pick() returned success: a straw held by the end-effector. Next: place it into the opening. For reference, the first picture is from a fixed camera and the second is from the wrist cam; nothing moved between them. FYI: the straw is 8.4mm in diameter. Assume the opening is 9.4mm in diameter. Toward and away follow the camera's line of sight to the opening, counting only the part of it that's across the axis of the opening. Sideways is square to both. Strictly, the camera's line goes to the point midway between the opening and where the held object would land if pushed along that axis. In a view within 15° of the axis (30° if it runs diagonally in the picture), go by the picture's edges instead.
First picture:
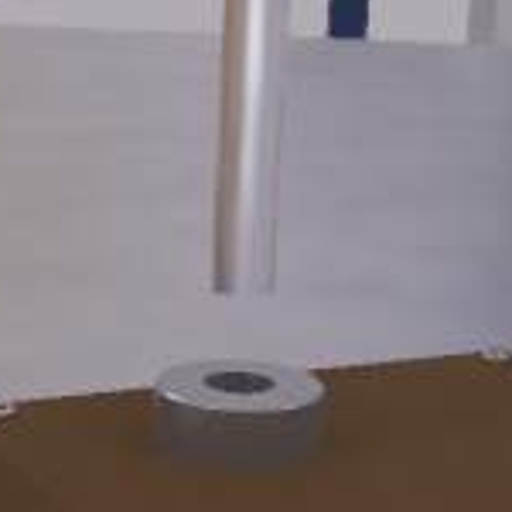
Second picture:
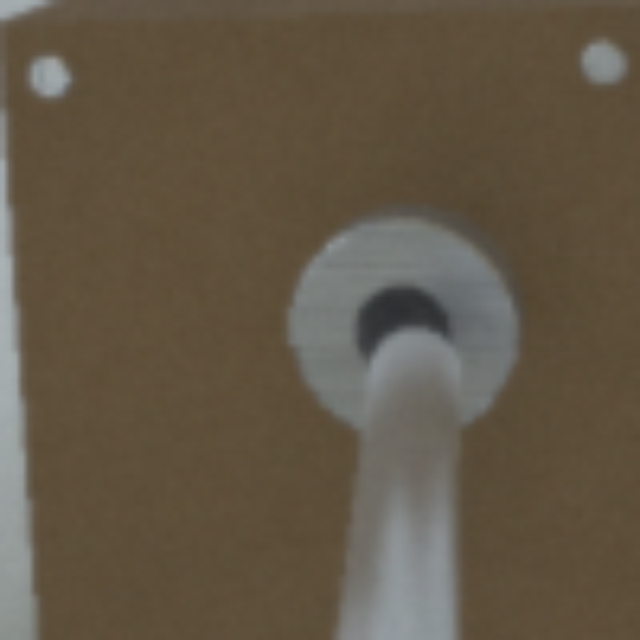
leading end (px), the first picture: [241, 291]
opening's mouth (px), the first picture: [239, 382]
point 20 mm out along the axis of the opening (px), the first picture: [246, 230]
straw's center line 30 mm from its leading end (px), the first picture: [253, 56]
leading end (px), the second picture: [415, 372]
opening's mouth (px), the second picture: [402, 331]
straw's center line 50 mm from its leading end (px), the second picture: [400, 577]
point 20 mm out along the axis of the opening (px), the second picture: [372, 383]
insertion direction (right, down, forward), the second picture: [0.11, -0.15, 0.98]
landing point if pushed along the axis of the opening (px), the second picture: [430, 343]
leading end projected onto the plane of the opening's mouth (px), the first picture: [237, 376]

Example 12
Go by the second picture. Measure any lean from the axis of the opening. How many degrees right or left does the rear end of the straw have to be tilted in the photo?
7° left.

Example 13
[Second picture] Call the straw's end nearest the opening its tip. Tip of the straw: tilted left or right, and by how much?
Left by 7°
